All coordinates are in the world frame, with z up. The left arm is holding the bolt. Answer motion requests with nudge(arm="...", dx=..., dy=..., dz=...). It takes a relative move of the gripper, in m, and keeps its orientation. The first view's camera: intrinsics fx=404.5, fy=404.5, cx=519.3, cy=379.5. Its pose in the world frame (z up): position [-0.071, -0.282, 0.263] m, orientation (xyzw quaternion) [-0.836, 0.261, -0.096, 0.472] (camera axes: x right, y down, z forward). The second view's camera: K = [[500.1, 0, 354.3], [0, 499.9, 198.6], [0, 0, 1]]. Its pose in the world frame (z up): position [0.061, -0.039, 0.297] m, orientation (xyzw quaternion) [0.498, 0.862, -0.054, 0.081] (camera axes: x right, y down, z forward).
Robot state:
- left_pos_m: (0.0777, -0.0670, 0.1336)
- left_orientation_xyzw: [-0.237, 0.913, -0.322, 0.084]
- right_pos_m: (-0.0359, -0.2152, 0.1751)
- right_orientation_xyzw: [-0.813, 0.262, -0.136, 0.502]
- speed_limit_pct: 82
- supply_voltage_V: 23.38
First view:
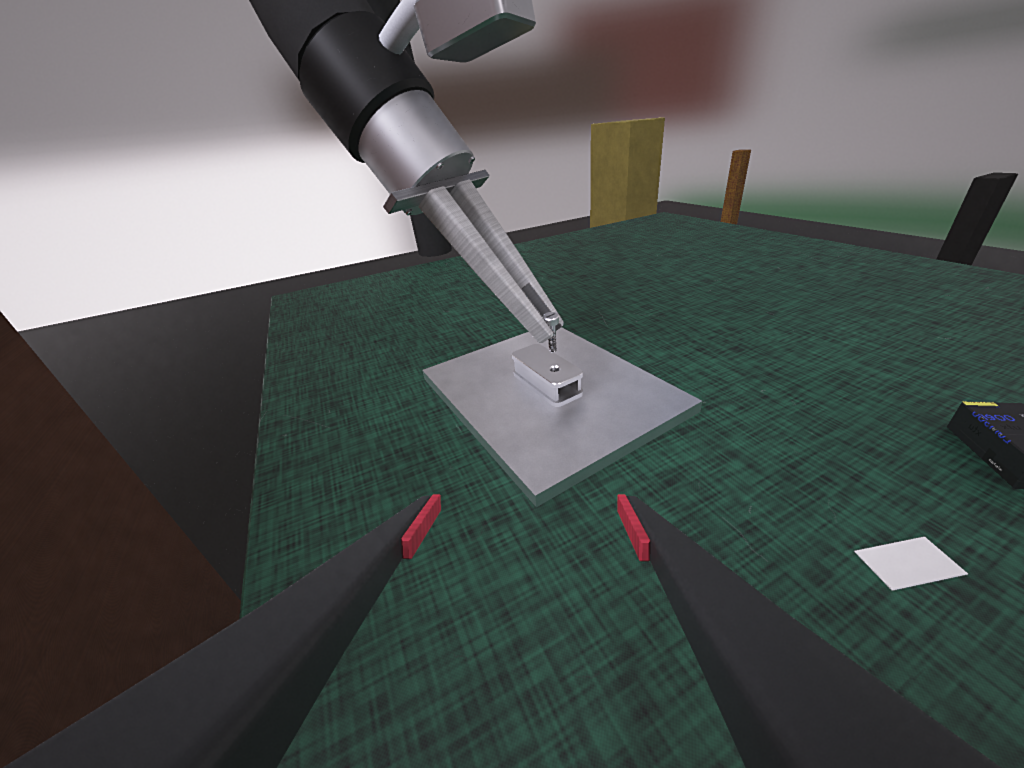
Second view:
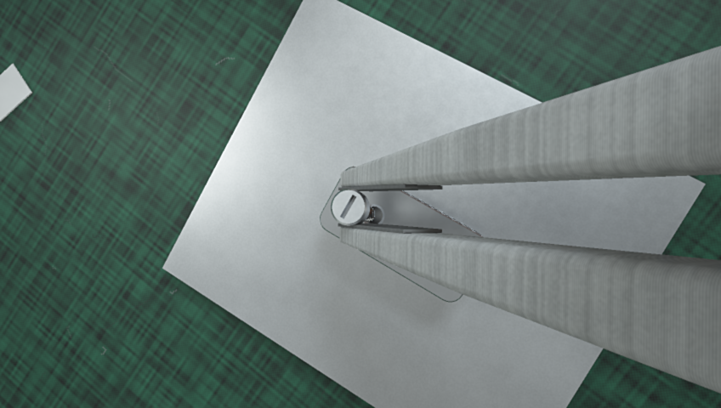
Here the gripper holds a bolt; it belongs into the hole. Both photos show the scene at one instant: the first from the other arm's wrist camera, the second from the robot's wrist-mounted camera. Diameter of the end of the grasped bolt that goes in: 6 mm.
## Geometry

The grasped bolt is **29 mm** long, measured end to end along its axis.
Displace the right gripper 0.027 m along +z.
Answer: nudge(arm="right", dx=0.0000, dy=0.0000, dz=0.0270)
